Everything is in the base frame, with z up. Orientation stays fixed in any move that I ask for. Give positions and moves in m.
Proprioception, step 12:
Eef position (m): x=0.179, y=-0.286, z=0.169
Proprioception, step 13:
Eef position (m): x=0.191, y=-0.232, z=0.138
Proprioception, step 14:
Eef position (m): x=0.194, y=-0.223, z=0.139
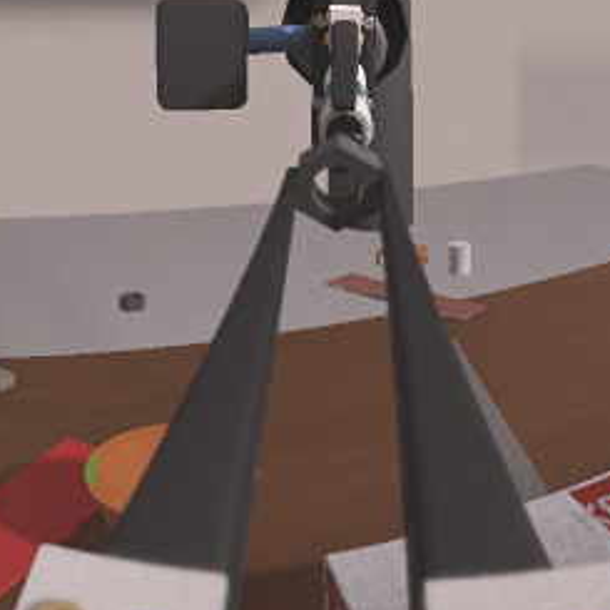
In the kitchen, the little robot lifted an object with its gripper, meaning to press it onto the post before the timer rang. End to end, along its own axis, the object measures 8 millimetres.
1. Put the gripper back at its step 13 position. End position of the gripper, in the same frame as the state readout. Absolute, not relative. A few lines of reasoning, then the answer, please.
Now at x=0.194, y=-0.223, z=0.139
Move by x=-0.003, y=-0.009, z=-0.001
x: 0.194 - 0.003 = 0.191
y: -0.223 - 0.009 = -0.232
z: 0.139 - 0.001 = 0.138
Final answer: x=0.191, y=-0.232, z=0.138
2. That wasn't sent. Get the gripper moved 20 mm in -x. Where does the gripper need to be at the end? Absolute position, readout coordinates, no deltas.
x=0.174, y=-0.223, z=0.139
